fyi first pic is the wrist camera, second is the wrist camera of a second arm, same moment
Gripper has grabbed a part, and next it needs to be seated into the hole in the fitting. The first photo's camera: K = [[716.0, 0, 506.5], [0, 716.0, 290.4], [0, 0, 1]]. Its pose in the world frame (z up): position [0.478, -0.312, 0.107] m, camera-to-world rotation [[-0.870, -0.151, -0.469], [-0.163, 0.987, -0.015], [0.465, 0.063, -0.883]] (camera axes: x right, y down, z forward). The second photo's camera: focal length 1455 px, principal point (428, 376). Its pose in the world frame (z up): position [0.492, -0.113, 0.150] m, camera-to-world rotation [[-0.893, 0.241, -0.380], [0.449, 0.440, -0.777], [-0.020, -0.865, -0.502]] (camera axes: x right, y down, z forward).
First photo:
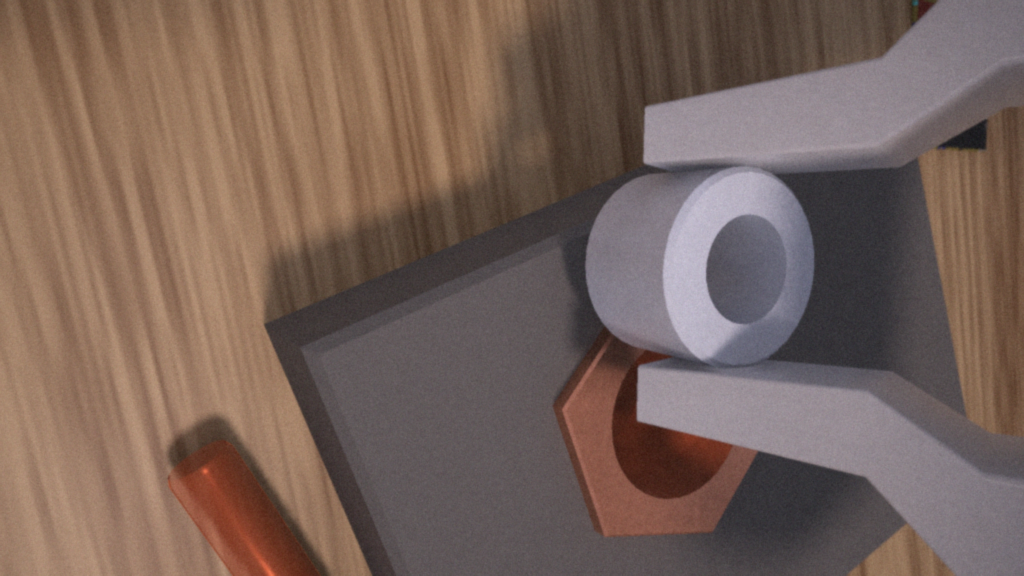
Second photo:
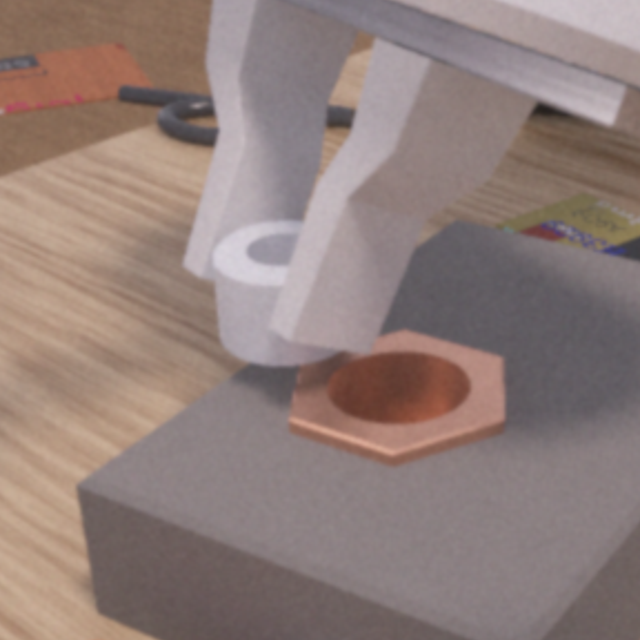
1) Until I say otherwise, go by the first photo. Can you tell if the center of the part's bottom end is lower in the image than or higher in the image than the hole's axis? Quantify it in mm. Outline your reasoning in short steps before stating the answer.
Leading end at (658, 262), hole at (679, 416)
Gap along the axis ≈ 3.4 mm
Pushed straight in, it lands at (642, 261)
Its miss has a component of 145.6 px toward the top of the picture
Scale that way ≈ 7.17 px/mm
Offset = 145.6 / 7.17 = 20.3 mm
=> Higher, 20.3 mm
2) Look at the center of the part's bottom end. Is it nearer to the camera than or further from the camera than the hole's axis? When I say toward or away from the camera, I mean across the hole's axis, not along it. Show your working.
The first photo: leading end at (658, 262), hole at (679, 416)
The second photo: leading end at (288, 330), hole at (399, 386)
Let g be the gap along the axis, d the offset away from the first photo's camera, and s the offset downward in the first photo
s ≈ -20.3 mm
In the first photo it looks -8.0 mm out along the axis: 0.69 g + 0.72 d + 0.1 s = -8.0
In the second photo it looks -18.6 mm across the axis (right is positive): 0.92 d + 0.39 s = -18.6
Solving: g = 3.5 mm, d = -11.6 mm
=> Nearer
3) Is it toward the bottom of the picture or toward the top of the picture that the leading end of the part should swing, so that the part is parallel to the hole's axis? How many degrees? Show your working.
Leading end at (658, 262)
10 mm back along its center line: (713, 266)
If it were straight, that would be at (713, 264)
The difference has a component of 2.2 px toward the bottom of the picture
At about 8.34 px/mm, that's 2.2 / 8.34 = 0.3 mm
Its tail end leans asin(0.3 / 10) = 2° that way, so its leading end points toward the top of the picture
=> Down, 2°
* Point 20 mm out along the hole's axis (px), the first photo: (794, 453)
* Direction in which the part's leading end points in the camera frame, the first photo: [-0.46, -0.09, 0.88]
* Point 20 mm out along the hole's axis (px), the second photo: (395, 276)
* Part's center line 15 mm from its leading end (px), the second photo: (283, 251)
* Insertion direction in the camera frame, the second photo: [0.02, 0.86, 0.50]
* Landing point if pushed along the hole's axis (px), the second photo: (289, 348)
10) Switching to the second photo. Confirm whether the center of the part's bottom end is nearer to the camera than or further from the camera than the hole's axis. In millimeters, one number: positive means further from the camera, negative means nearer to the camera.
14.9
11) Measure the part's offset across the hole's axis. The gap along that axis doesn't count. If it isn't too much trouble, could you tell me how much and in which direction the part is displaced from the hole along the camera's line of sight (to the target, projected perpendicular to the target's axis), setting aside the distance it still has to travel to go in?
14.9 mm away from the camera
